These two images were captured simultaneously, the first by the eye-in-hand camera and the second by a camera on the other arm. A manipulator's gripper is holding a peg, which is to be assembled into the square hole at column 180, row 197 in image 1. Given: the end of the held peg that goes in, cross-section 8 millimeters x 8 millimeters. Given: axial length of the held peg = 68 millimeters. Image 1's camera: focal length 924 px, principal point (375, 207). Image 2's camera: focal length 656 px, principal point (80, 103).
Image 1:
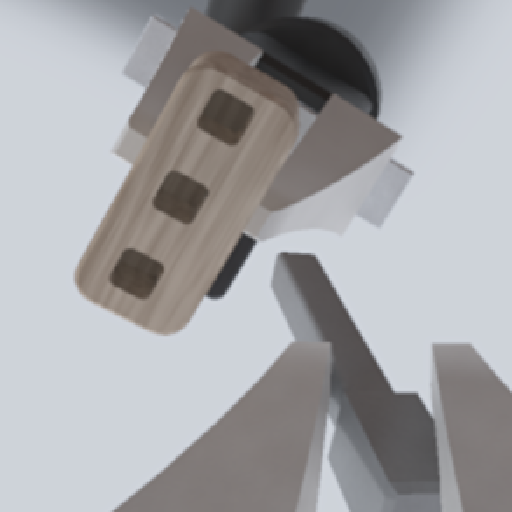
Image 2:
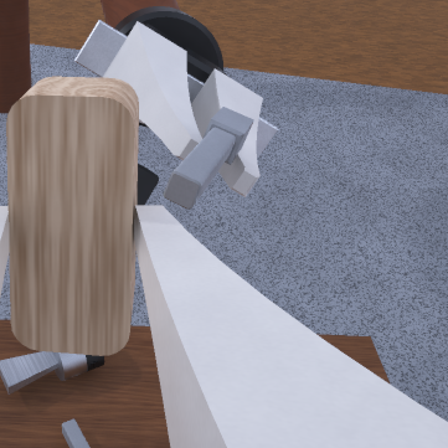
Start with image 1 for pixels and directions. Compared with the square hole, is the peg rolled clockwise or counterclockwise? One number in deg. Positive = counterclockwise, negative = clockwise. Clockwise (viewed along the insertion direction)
19
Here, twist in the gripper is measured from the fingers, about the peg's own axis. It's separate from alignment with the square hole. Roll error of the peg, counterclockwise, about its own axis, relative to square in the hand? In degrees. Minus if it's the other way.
-14
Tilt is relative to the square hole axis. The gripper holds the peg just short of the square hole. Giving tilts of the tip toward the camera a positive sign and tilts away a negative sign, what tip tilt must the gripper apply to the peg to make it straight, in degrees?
-5°
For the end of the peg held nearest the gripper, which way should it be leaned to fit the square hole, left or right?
left
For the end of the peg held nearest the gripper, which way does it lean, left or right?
right
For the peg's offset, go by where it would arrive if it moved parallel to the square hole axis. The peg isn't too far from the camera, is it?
Yes, it is.
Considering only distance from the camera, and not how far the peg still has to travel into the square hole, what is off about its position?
It is too far from the camera
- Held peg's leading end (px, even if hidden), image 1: (293, 270)
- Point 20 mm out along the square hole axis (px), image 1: (166, 228)
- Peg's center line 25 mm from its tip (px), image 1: (328, 340)
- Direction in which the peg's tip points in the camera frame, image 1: [-0.31, -0.40, 0.86]
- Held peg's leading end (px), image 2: (181, 190)
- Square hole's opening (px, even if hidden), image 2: (76, 197)
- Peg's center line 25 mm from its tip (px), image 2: (204, 162)
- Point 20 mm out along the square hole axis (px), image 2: (86, 170)
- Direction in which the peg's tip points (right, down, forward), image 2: [-0.39, 0.20, -0.90]
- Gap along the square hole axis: 12.5 mm
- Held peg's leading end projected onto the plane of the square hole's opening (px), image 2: (182, 210)
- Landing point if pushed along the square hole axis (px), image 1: (293, 249)
